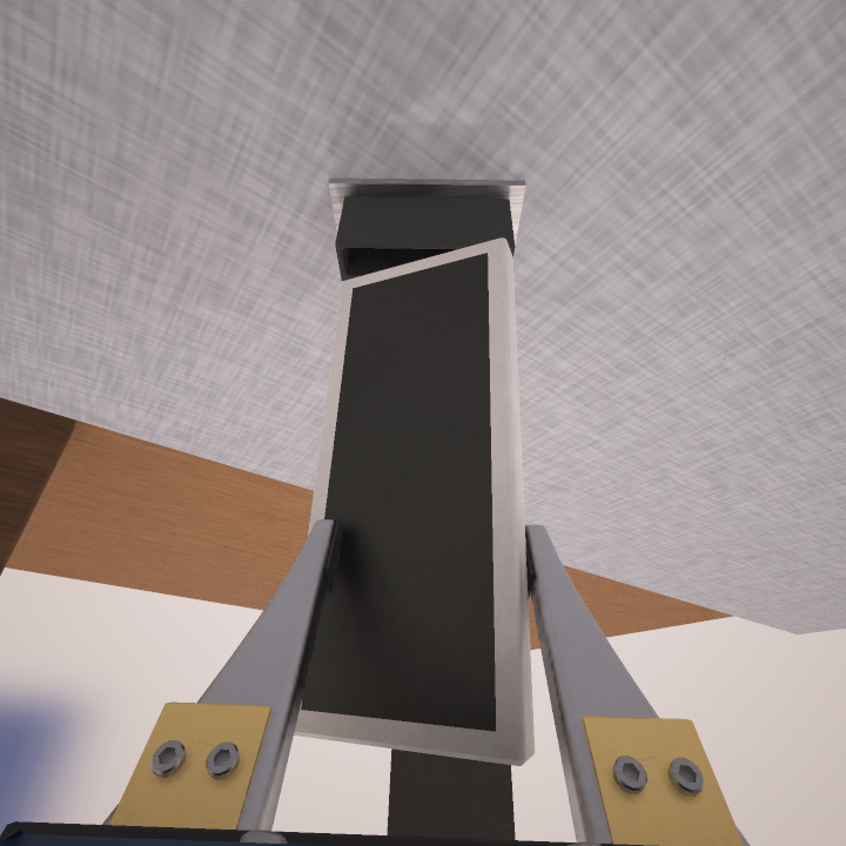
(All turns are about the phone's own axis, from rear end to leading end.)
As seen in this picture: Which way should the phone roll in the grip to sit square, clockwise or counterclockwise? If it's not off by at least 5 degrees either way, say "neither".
Clockwise
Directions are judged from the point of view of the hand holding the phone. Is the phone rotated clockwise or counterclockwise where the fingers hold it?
Counterclockwise
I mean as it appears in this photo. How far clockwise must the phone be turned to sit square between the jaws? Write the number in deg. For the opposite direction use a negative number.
23
